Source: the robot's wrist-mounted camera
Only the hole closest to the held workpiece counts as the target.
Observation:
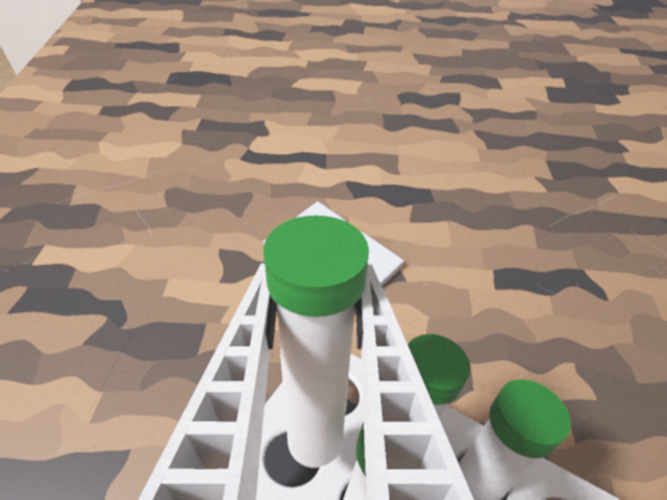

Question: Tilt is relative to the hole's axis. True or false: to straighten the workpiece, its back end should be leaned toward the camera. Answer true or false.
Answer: false

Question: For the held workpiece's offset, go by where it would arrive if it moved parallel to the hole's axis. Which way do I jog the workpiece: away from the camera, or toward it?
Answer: away

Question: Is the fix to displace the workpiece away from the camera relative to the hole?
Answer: Yes

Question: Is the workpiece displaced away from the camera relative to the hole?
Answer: No

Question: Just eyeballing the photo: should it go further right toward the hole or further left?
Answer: It should go further left.

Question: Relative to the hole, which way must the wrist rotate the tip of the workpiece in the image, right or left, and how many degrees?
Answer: Left, 5 degrees
